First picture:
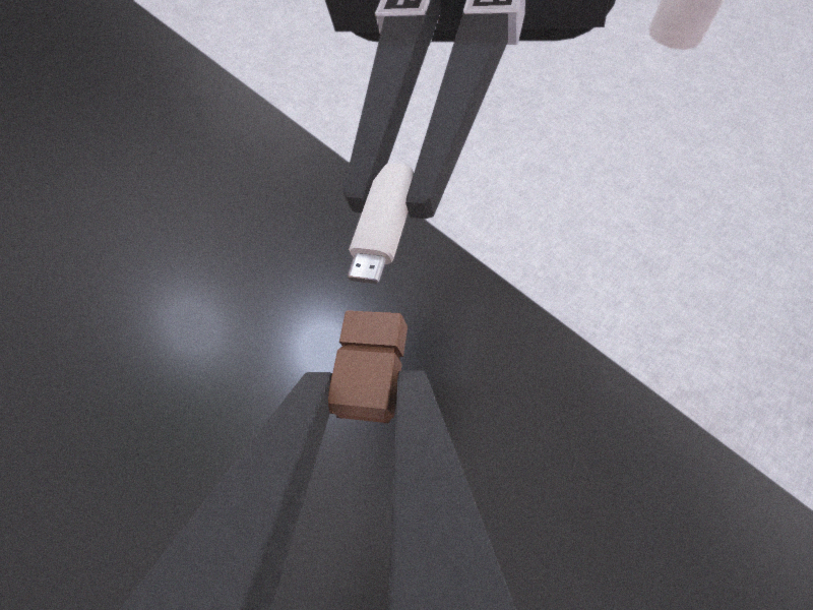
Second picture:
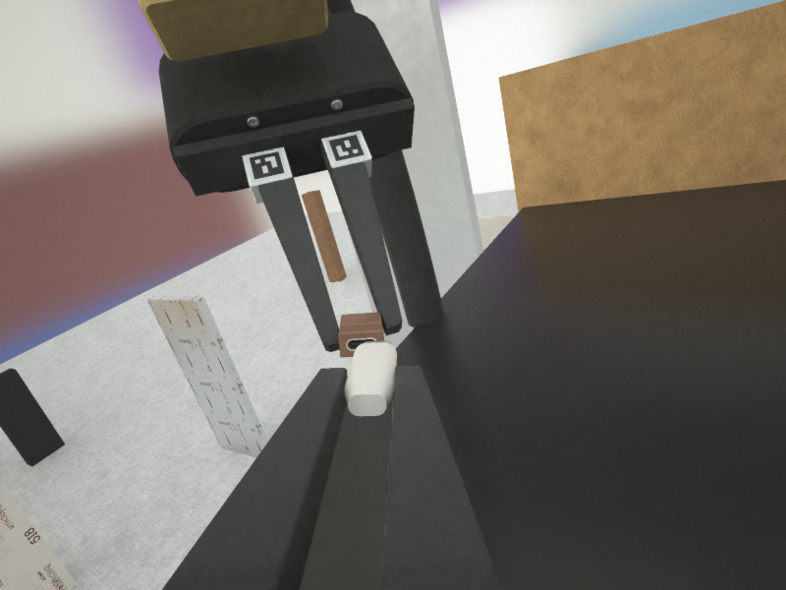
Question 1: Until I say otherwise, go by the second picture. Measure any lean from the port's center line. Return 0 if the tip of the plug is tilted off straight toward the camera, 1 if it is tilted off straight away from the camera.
0

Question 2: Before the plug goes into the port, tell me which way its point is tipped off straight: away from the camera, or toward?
Toward

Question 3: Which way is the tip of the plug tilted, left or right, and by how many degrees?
Right, 6 degrees

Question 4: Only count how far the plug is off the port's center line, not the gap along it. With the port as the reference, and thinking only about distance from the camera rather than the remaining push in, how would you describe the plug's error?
Closer to the camera than the target

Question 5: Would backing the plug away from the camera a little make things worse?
No

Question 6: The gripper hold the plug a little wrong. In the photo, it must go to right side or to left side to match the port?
Left side
